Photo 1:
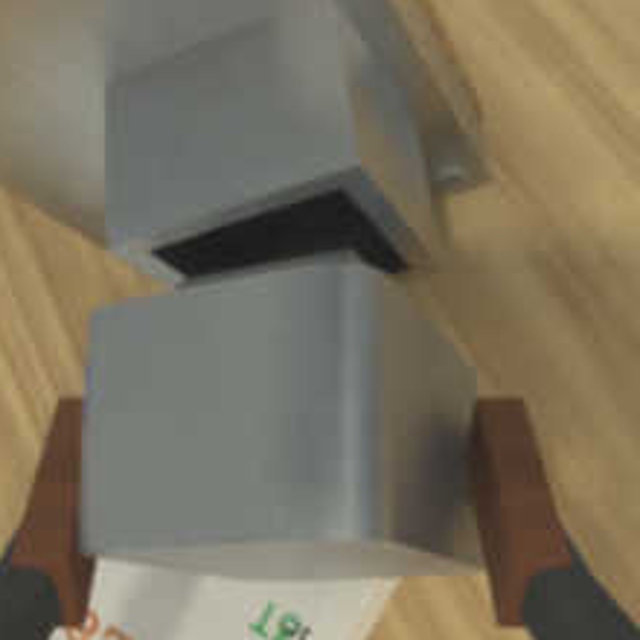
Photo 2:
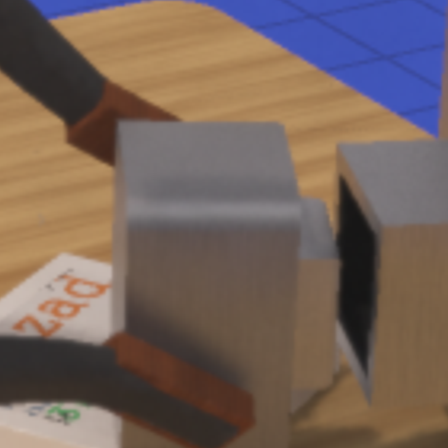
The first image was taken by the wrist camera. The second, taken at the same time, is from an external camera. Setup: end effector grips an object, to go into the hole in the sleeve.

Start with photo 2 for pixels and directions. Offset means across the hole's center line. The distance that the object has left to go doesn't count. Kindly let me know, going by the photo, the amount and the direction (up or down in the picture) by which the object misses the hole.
Down, 3 mm
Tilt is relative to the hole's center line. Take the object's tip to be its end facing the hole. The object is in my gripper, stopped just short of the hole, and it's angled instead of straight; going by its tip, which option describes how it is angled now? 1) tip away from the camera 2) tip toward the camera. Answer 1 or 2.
2
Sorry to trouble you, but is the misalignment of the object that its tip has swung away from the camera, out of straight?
No
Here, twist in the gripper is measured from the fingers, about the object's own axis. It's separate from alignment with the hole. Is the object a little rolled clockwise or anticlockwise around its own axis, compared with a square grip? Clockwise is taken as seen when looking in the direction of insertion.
anticlockwise
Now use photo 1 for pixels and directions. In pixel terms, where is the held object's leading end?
(301, 295)
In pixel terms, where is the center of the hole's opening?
(287, 259)
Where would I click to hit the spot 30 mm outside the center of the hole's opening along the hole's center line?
(315, 502)
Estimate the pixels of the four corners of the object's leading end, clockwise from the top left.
(182, 279), (350, 248), (410, 311), (262, 333)
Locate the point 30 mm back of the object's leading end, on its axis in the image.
(302, 542)
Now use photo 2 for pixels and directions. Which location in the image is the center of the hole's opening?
(353, 274)
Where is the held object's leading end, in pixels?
(329, 292)
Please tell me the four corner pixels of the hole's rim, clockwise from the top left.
(341, 178), (374, 239), (366, 371), (334, 307)
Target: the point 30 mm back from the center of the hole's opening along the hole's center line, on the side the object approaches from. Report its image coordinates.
(163, 283)
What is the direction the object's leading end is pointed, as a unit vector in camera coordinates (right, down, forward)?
[0.98, 0.00, 0.18]
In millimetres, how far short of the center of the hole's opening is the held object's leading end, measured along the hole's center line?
4 mm
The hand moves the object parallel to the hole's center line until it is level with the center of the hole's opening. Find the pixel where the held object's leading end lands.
(353, 290)
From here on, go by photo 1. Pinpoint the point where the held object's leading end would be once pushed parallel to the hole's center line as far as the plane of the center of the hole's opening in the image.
(298, 267)
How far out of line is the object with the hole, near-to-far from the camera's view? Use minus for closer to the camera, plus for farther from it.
+2 mm
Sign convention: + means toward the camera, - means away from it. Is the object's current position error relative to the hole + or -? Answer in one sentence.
The error is -.
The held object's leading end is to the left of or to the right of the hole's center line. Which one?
right
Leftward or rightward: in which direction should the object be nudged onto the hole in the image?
Leftward
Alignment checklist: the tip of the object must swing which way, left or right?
left
